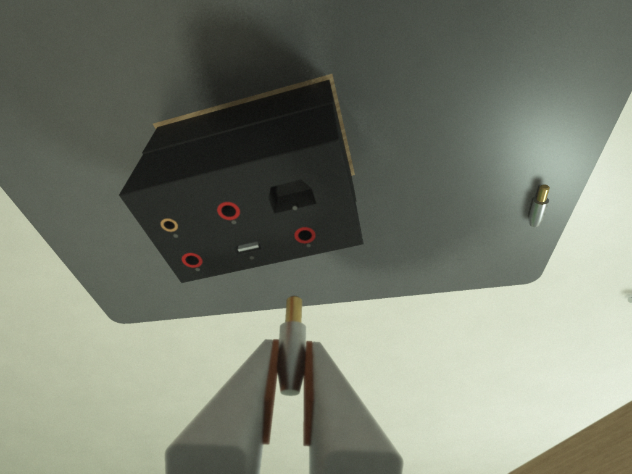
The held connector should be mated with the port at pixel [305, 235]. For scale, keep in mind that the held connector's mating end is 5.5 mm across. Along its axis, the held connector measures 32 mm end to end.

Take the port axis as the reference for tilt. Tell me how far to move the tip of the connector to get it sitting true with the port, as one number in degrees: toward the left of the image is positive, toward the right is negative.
2°

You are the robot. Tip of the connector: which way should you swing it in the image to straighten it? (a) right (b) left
b

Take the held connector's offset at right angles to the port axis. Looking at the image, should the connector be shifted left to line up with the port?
No

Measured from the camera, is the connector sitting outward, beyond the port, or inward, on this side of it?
Inward

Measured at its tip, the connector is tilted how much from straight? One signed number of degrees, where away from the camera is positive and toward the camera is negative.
-11°
